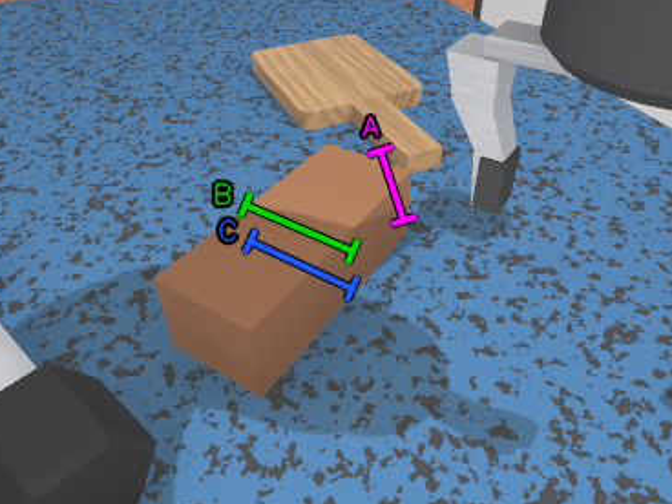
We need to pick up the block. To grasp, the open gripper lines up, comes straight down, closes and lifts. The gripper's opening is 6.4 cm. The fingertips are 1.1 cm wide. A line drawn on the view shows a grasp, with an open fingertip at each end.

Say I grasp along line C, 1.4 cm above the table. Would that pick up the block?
Yes
